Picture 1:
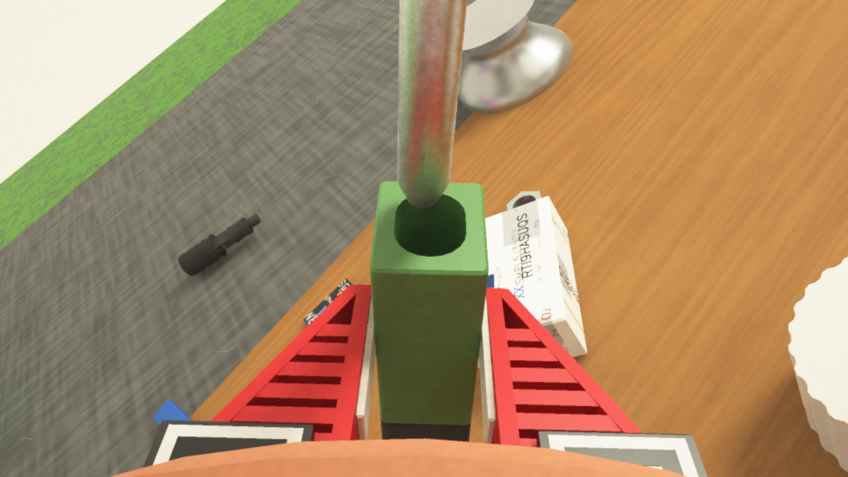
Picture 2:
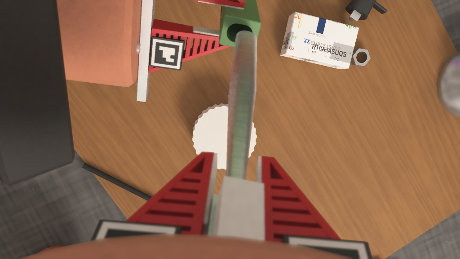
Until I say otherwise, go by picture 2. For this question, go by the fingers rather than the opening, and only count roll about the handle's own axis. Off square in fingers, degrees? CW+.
+10°
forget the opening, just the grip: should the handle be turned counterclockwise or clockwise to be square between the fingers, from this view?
counterclockwise
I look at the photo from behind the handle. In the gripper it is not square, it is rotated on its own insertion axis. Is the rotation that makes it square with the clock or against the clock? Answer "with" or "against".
against
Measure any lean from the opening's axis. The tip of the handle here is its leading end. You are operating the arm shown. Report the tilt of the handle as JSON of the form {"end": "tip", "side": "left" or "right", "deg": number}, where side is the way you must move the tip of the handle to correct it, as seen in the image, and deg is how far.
{"end": "tip", "side": "left", "deg": 4}
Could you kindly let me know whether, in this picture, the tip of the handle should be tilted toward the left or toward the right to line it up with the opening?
The tip should be tilted toward the left.
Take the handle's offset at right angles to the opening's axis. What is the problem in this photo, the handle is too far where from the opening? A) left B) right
B
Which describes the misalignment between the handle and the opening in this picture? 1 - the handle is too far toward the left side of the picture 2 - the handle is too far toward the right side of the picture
2
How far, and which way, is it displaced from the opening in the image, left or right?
3.2 mm right
